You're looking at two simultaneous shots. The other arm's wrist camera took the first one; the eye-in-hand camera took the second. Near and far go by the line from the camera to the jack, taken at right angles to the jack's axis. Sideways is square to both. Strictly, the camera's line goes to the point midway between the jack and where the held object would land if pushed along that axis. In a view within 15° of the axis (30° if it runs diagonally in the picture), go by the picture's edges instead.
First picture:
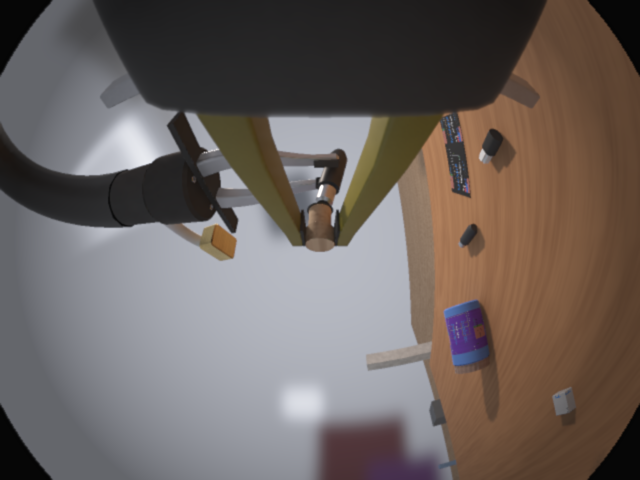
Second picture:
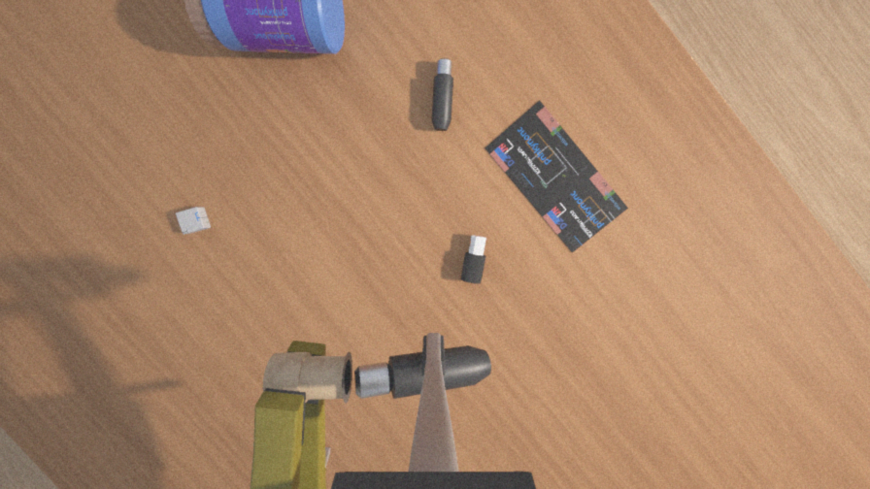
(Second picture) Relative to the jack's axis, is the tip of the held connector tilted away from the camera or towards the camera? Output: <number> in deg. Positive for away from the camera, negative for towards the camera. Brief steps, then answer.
If it were straight, the held connector would be seen about 80° from end-on
It's seen about 92° from end-on
Its tail end leans 92 - 80 = 12° away from the camera, so its tip points towards the camera
Final answer: -12
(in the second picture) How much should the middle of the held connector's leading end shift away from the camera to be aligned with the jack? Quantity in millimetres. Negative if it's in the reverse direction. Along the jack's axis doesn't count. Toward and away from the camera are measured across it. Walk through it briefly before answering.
The second picture: tip at (354, 382), jack at (347, 376)
The first picture: tip at (323, 203), jack at (320, 210)
Let g be the gap along the axis, d the offset away from the second picture's camera, and s the offset downward in the second picture
s ≈ 2.1 mm
In the second picture it looks 2.8 mm out along the axis: 0.98 g + 0.2 d = 2.8
In the first picture it looks 2.2 mm across the axis (right is positive): 0.75 d - 0.66 s = 2.2
Solving: g = 1.9 mm, d = 4.8 mm
Final answer: -4.8
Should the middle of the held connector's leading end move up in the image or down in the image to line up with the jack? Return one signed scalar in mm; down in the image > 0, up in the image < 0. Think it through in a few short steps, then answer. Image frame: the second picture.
Tip at (354, 382), jack at (347, 376)
Gap along the axis ≈ 1.9 mm
Pushed straight in, it lands at (349, 382)
Its miss has a component of 6.1 px down in the image
Scale that way ≈ 2.86 px/mm
Offset = 6.1 / 2.86 = 2.1 mm
Final answer: -2.1
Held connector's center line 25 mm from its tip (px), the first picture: (331, 177)
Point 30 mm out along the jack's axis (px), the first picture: (320, 179)
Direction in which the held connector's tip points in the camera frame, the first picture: [-0.25, 0.86, -0.45]
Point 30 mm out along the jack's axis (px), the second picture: (429, 375)
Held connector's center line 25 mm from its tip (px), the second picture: (419, 372)
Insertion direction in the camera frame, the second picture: [-1.00, 0.01, -0.03]
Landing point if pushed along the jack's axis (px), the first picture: (323, 206)
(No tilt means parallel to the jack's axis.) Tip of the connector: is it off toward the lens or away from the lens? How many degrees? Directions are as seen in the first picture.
Away from the lens, 2°
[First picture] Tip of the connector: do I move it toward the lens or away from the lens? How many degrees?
Toward the lens, 2°
